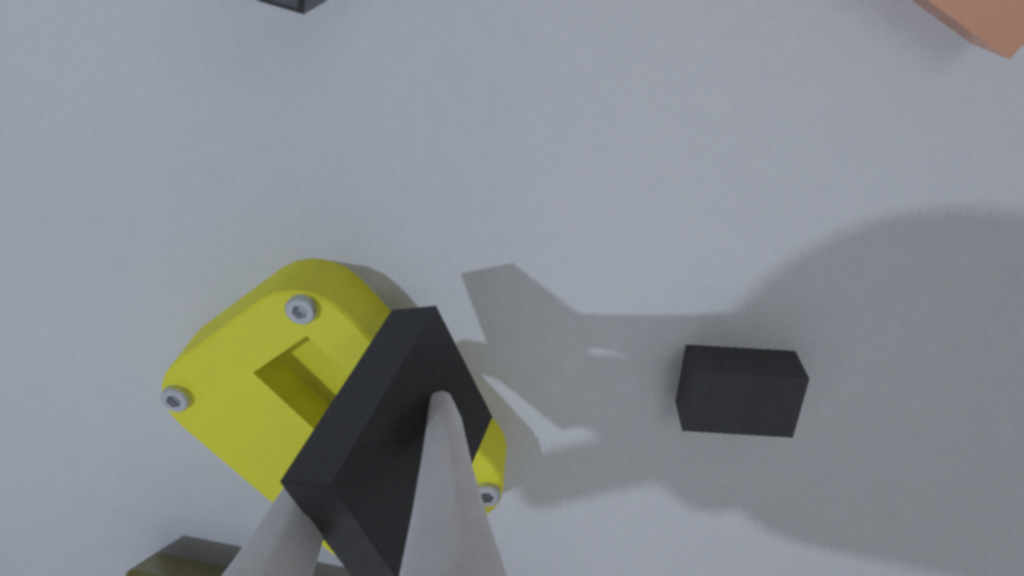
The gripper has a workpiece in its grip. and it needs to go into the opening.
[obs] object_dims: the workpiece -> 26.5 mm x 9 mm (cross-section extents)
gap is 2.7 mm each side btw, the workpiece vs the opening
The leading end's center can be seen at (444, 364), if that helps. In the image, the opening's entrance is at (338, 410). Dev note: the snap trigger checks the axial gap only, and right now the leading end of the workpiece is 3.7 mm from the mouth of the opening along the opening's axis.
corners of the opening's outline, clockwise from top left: (252, 372), (306, 335), (420, 447), (367, 478)
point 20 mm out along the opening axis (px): (309, 484)
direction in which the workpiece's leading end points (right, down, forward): [0.30, -0.61, 0.73]
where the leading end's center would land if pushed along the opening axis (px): (447, 352)
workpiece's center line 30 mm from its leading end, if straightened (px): (418, 484)
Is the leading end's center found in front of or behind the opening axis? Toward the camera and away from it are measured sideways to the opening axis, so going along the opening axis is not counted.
in front
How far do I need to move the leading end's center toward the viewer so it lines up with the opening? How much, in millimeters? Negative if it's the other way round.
-20
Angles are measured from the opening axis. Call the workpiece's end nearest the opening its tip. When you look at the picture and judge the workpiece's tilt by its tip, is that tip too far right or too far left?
The tip is too far right.
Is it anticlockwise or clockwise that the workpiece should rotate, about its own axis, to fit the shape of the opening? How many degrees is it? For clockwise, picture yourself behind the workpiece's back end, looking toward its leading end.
anticlockwise, 18.2°
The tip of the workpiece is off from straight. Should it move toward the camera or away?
away
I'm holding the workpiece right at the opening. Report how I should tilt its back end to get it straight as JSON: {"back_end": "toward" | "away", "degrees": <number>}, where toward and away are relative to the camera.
{"back_end": "toward", "degrees": 14.8}
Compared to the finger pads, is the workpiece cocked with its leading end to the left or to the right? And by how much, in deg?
right, 19.9°
